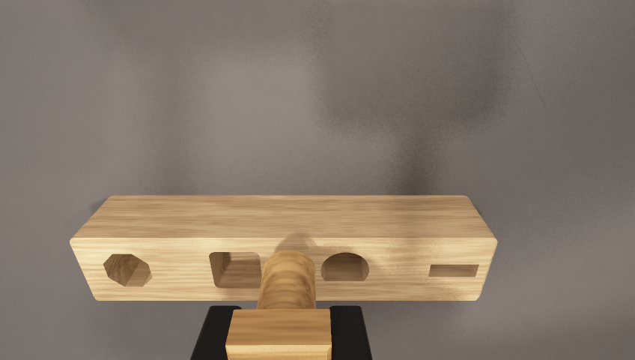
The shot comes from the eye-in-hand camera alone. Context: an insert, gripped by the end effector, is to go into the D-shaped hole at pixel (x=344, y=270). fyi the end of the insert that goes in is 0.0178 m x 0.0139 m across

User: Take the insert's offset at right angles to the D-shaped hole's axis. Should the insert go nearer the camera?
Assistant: No

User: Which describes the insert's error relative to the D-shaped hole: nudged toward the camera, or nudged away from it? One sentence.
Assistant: It's nudged toward the camera.

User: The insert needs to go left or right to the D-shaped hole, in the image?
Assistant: Right
